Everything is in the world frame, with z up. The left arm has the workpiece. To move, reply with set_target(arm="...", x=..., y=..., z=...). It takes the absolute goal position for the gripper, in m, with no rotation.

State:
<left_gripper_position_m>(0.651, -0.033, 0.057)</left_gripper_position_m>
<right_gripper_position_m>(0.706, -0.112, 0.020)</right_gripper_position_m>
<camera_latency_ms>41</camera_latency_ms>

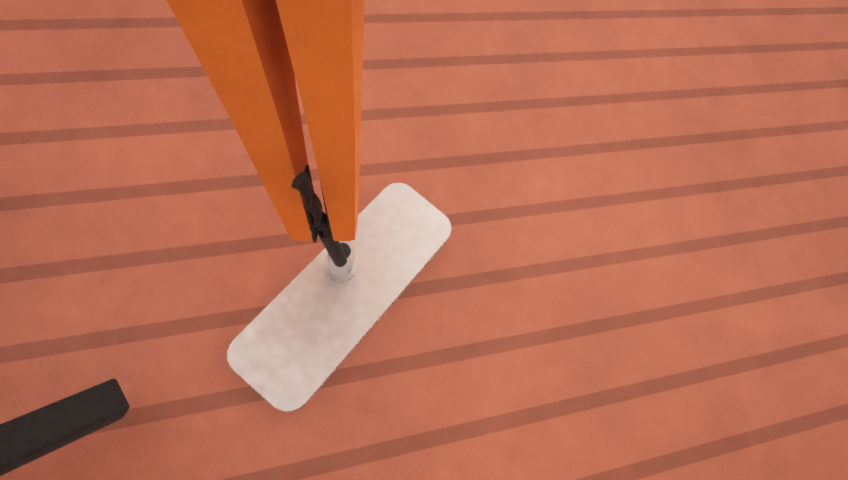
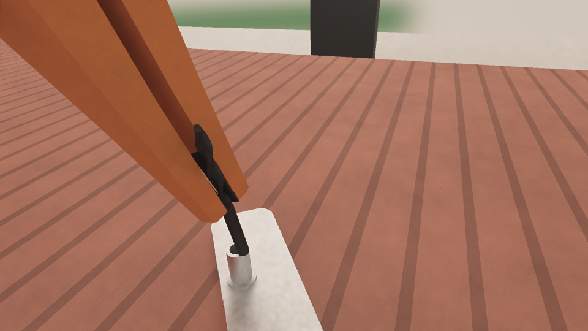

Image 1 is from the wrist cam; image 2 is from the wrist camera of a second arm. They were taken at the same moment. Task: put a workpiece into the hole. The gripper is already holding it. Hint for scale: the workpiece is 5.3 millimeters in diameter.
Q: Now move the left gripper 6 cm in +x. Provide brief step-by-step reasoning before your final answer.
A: Now at (0.651, -0.033, 0.057)
Move by (0.060, 0.000, 0.000)
x: 0.651 + 0.060 = 0.711
y: -0.033 + 0.000 = -0.033
z: 0.057 + 0.000 = 0.057
Answer: set_target(arm="left", x=0.711, y=-0.033, z=0.057)

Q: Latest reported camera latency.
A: 41 ms

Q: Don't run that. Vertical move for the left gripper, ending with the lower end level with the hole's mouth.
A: set_target(arm="left", x=0.651, y=-0.033, z=0.056)
